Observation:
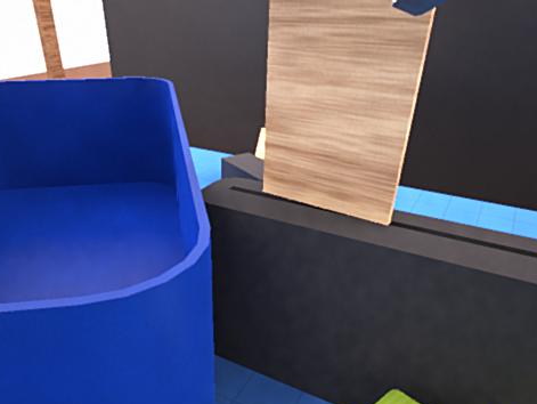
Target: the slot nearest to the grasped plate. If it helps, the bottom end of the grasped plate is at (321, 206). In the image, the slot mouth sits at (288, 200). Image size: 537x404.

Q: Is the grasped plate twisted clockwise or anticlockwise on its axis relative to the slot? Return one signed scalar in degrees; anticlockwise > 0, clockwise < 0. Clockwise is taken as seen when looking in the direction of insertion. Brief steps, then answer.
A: Across its tip, its midline runs from (264, 191) to (388, 224)
Matched to the slot, that would run from (261, 193) to (391, 221)
So it's rolled about 6° clockwise
So: -6

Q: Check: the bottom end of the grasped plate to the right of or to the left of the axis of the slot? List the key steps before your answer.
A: Tip at (321, 206), slot at (288, 200)
Gap along the axis ≈ 0.2 mm
Pushed straight in, it lands at (321, 207)
Its miss has a component of 33.4 px to the right
Scale that way ≈ 3.28 px/mm
Offset = 33.4 / 3.28 = 10.2 mm
So: Right

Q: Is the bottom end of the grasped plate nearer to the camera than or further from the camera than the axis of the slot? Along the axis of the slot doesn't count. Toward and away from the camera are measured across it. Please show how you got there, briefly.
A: Tip at (321, 206), slot at (288, 200)
Gap along the axis ≈ 0.2 mm
Pushed straight in, it lands at (321, 207)
Its miss has a component of 4.4 px nearer to the camera
Scale that way ≈ 1.31 px/mm
Offset = 4.4 / 1.31 = 3.4 mm
So: Nearer
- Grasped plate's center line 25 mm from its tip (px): (331, 122)
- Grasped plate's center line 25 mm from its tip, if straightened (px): (332, 122)
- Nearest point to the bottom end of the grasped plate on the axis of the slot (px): (288, 199)
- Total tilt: 1 deg
